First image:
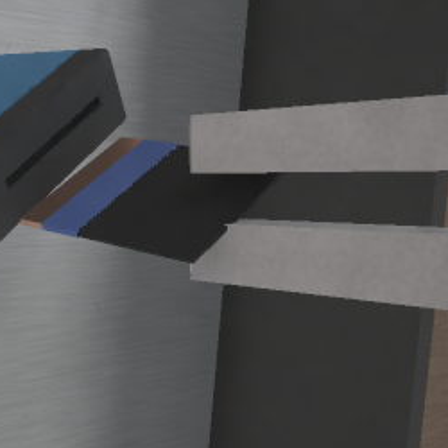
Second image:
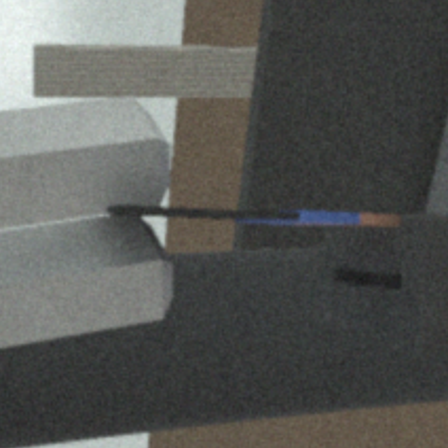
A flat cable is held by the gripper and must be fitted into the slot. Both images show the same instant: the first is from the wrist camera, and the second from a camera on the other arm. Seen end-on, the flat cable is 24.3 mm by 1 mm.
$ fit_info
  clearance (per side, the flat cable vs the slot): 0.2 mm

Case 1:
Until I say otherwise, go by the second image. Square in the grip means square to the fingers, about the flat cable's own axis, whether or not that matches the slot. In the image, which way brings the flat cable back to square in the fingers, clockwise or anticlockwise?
clockwise
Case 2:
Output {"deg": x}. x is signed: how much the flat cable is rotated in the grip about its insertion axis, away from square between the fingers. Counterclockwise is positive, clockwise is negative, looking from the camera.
{"deg": 29.2}
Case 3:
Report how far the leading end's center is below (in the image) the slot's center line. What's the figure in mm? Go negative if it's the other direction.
-6.1
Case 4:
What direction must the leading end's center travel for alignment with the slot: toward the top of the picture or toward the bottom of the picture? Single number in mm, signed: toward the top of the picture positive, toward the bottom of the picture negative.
-6.1
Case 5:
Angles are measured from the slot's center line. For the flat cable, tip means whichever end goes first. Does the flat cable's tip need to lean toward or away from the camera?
It needs to lean toward the camera.
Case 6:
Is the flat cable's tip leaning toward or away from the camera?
It's leaning away from the camera.
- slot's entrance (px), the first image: (56, 140)
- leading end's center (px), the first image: (73, 178)
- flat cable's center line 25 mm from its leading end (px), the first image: (232, 205)
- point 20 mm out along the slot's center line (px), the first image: (185, 144)
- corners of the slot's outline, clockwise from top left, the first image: (6, 180), (99, 96), (101, 104), (10, 189)
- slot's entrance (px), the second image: (364, 278)
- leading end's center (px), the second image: (354, 220)
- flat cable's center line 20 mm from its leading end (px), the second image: (169, 212)
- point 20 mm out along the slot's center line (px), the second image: (178, 278)
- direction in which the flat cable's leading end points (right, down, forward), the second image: [0.97, 0.03, 0.23]
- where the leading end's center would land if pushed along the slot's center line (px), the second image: (366, 221)
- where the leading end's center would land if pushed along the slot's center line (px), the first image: (65, 178)
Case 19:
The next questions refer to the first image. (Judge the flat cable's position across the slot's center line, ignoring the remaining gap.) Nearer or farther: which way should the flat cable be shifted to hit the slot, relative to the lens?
Nearer
